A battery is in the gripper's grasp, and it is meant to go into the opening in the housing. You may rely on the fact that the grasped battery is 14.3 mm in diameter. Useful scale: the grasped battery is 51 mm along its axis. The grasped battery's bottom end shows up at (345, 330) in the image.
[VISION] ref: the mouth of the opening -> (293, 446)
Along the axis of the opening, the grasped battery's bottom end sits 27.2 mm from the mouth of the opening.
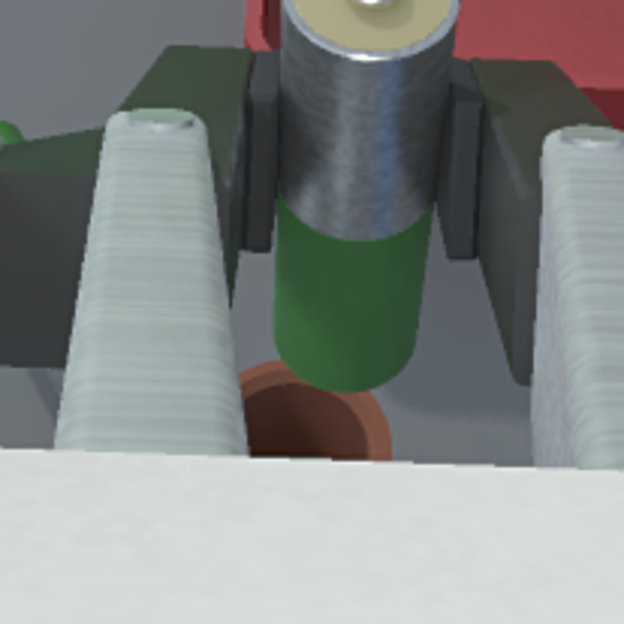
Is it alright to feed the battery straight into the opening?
No. Move the battery 4.6 mm to the left and 2.2 mm further from the camera. Then slide it straight in.

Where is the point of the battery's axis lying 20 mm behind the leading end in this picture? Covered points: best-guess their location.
(354, 210)

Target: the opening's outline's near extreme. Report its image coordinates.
(287, 519)

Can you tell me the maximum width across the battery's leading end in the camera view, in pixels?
144 px

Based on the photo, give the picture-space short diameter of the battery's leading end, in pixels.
126 px

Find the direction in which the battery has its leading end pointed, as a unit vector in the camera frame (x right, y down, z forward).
[-0.05, 0.72, 0.69]

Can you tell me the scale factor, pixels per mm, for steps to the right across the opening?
9.1

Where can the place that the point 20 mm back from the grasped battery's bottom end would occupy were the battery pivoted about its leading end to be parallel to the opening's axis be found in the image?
(354, 210)

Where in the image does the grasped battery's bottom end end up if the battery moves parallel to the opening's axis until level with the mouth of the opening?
(334, 467)

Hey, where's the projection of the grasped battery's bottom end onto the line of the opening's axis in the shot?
(299, 308)

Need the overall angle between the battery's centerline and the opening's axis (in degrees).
0°
